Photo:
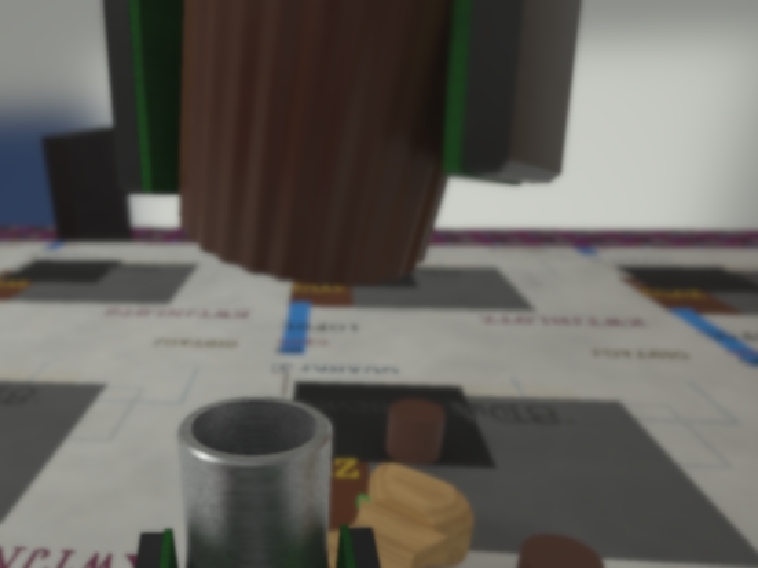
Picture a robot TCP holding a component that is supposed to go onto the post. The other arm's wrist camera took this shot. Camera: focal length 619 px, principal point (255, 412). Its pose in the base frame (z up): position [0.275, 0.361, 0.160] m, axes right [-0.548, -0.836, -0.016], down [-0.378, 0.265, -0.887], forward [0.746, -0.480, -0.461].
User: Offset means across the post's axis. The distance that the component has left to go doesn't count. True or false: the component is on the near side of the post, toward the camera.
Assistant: True
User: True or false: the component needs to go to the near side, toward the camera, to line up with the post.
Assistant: False
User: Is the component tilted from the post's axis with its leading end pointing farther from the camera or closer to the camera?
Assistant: farther
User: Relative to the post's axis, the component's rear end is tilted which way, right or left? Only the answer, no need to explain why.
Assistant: right
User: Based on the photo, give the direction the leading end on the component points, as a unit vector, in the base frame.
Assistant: [0.24, -0.01, -0.97]
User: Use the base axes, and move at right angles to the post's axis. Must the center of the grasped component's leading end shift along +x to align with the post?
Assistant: yes
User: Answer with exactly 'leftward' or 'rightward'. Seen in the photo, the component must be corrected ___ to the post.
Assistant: leftward
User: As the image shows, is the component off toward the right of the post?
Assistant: Yes
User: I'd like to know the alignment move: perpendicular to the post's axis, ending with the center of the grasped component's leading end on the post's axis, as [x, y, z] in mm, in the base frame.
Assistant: [9.5, 0.4, -0.4]
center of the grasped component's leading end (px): (303, 226)
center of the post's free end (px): (254, 425)
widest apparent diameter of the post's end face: 149 px
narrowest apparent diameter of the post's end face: 64 px
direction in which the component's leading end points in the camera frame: [-0.11, 0.77, 0.63]
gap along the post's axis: 26.2 mm
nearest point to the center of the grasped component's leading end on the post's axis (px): (250, 217)
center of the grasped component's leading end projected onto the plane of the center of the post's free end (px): (300, 452)
